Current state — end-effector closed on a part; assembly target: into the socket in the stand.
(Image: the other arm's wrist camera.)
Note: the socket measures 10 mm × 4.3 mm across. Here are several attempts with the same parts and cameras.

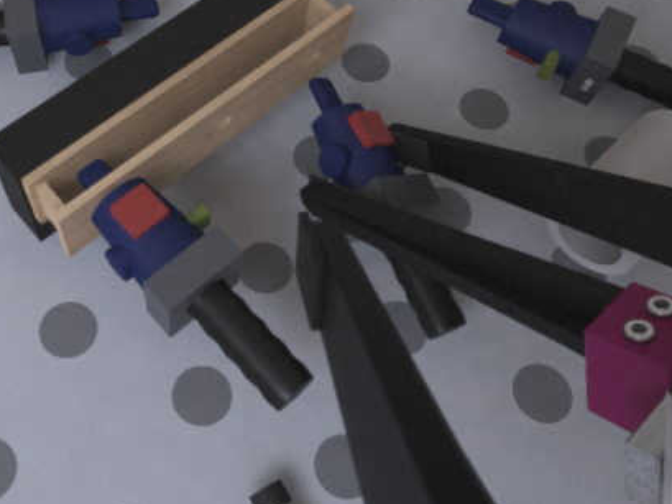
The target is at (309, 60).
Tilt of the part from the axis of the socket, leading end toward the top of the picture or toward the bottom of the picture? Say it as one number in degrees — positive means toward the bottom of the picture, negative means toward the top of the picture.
-19

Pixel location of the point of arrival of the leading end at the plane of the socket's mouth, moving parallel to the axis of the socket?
(307, 70)

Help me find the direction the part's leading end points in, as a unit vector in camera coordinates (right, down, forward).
[-0.38, -0.86, 0.34]

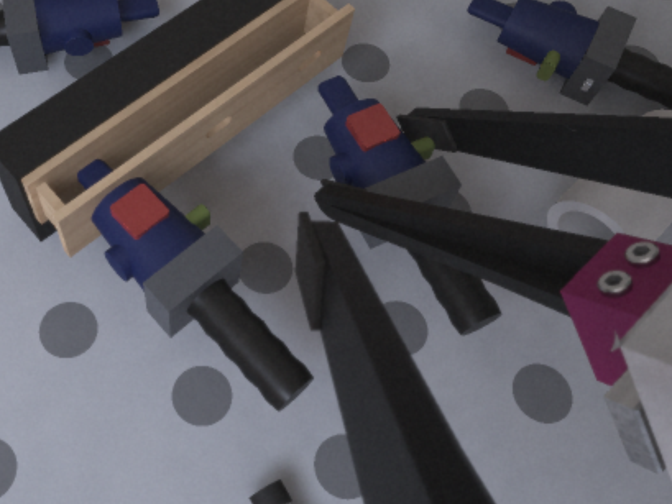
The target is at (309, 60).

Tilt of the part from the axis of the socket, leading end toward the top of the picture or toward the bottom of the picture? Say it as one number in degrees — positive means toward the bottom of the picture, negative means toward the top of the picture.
-14

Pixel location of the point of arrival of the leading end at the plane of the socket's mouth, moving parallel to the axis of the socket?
(310, 64)

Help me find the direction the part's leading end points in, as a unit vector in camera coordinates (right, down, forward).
[-0.41, -0.81, 0.42]

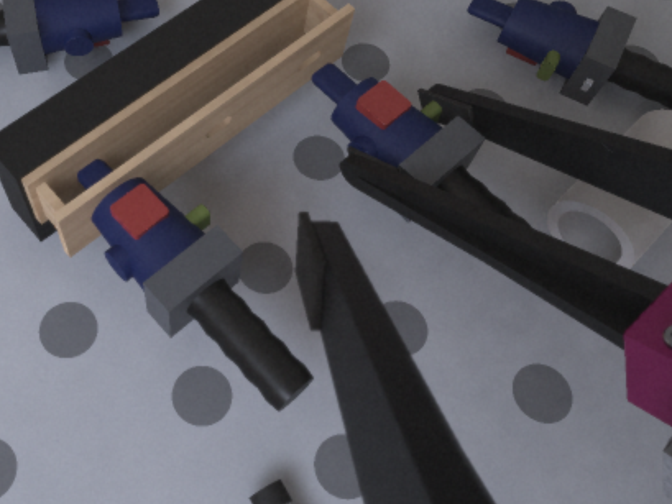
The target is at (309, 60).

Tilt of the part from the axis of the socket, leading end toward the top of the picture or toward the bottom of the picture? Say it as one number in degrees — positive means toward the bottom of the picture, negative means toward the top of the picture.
0

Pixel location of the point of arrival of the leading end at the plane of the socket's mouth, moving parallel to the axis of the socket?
(309, 61)

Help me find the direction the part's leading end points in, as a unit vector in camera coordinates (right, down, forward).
[-0.66, -0.67, 0.34]

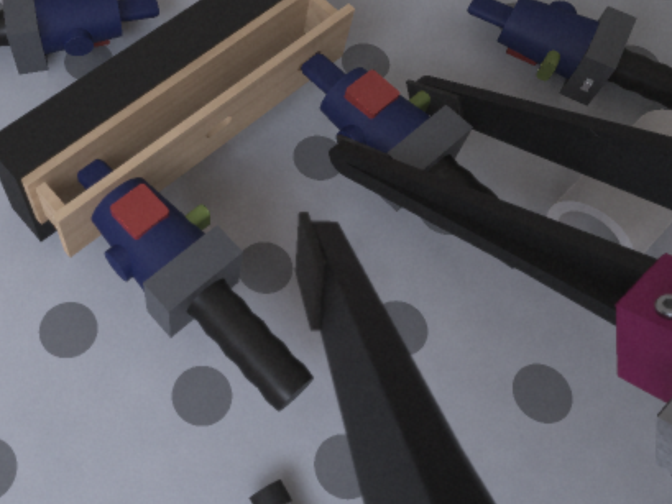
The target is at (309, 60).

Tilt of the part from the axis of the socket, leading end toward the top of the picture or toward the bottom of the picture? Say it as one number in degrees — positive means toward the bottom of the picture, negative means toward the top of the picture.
0

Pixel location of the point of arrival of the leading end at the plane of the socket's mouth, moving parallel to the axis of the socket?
(309, 60)

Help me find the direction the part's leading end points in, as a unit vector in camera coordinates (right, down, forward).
[-0.66, -0.67, 0.34]

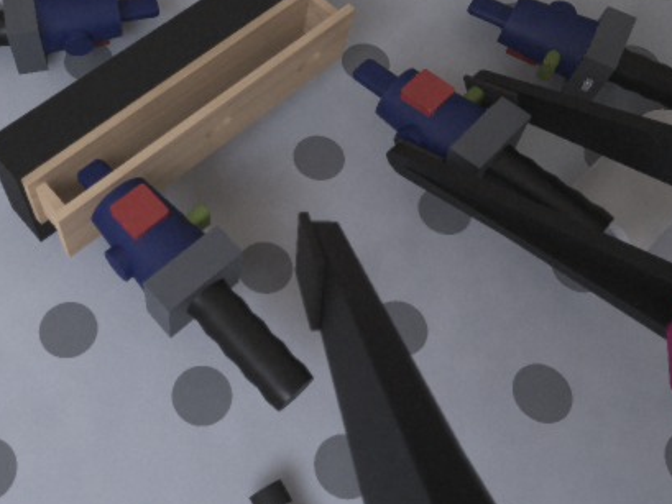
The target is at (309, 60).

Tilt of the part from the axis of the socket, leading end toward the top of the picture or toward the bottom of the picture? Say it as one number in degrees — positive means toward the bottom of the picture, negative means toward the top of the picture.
+5

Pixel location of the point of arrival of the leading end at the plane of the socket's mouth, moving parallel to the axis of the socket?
(337, 47)

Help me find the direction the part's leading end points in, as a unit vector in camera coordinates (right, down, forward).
[-0.70, -0.60, 0.39]
